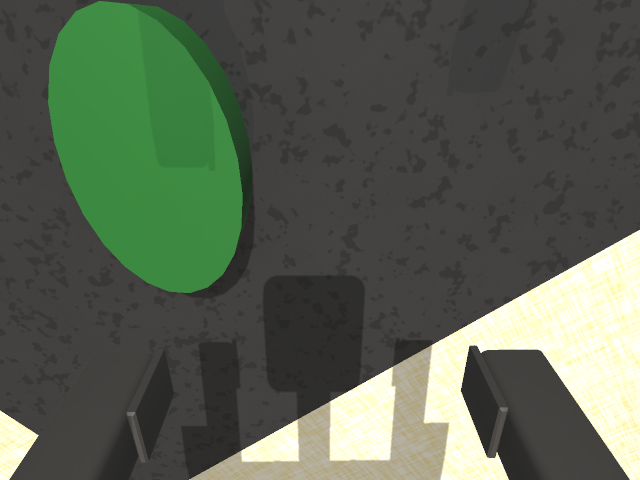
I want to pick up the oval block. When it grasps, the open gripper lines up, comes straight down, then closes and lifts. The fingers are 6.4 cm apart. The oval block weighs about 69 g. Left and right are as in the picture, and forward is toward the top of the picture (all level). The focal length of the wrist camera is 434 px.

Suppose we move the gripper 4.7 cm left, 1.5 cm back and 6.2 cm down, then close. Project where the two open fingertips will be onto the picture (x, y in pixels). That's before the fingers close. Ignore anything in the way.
[96, 280] and [274, 278]

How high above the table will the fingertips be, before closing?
1.0 cm

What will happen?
A finger catches its edge, and pushes it aside.
